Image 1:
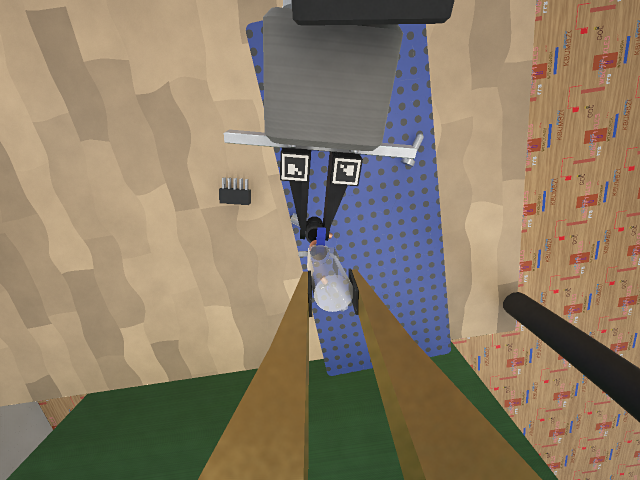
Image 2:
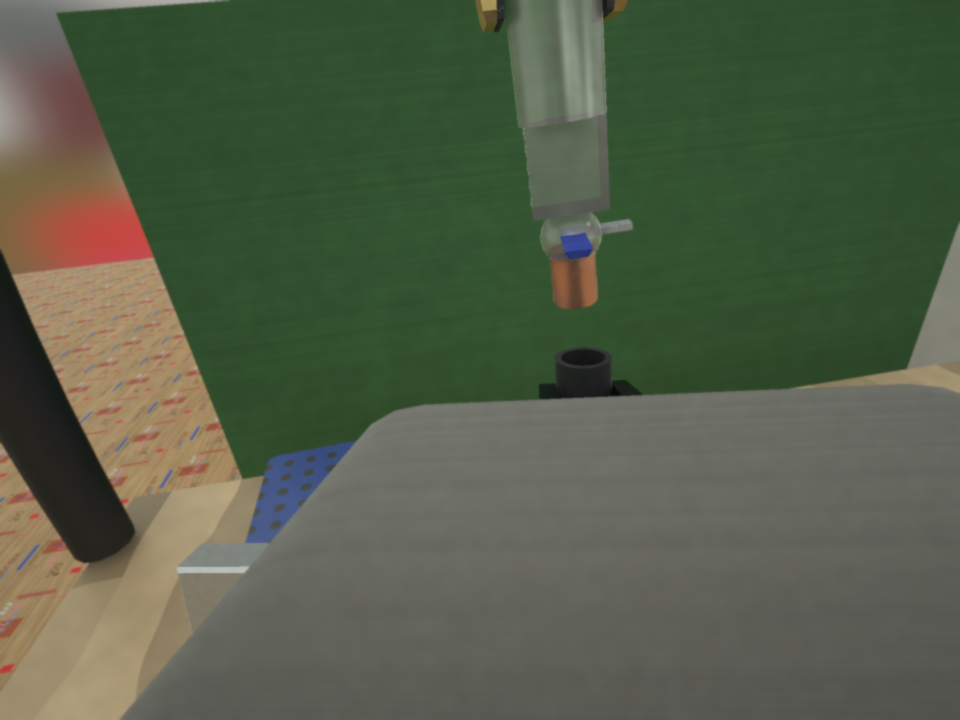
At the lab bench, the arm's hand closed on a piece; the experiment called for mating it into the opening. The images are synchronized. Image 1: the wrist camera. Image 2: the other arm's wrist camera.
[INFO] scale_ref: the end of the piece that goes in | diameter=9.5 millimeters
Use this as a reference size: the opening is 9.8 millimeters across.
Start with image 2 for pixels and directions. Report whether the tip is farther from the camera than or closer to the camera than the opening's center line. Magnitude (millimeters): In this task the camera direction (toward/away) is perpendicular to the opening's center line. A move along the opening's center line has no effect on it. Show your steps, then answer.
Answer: Image 2: tip at [575, 300], opening at [583, 357]
Image 1: tip at [316, 246], opening at [315, 235]
Let g be the gap along the axis, d the offset away from image 2's camera, and s the offset to the right in image 2
s ≈ -1.4 mm
In image 2 it looks 12.5 mm out along the axis: 0.93 g + 0.38 d = 12.5
In image 1 it looks 7.3 mm out along the axis: 0.36 g + 0.91 d - 0.21 s = 7.3
Solving: g = 12.3 mm, d = 2.8 mm
Answer: 2.8 mm farther

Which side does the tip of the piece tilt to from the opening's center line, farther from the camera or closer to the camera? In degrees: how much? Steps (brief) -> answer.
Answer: If it were straight, the piece would be seen about 74° from end-on
It's seen about 67° from end-on
Its back end leans 74 - 67 = 7° closer to the camera, so its tip points farther from the camera
Answer: 7 degrees farther

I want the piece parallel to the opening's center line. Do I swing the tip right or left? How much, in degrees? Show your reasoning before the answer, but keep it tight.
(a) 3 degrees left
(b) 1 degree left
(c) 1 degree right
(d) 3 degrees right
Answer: Tip at [575, 300]
50 mm back along its center line: [554, 31]
If it were straight, that would be at [571, 34]
The difference has a component of 16.0 px left
At about 5.79 px/mm, that's 16.0 / 5.79 = 2.8 mm
Its back end leans asin(2.8 / 50) = 3° that way, so its tip points right
Answer: a

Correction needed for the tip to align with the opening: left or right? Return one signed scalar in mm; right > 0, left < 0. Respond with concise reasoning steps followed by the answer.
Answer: Tip at [575, 300], opening at [583, 357]
Gap along the axis ≈ 12.3 mm
Pushed straight in, it lands at [576, 352]
Its miss has a component of 6.5 px left
Scale that way ≈ 4.51 px/mm
Offset = 6.5 / 4.51 = 1.4 mm
Answer: 1.4
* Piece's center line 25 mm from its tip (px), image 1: [321, 259]
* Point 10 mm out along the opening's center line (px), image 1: [315, 241]
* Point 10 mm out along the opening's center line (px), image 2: [582, 314]
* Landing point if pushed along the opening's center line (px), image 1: [316, 239]

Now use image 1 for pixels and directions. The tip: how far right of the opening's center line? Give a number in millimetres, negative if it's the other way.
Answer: 0.7

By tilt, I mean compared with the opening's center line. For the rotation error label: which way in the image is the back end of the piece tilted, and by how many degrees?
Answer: Right, 5°

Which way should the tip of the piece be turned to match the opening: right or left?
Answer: Right
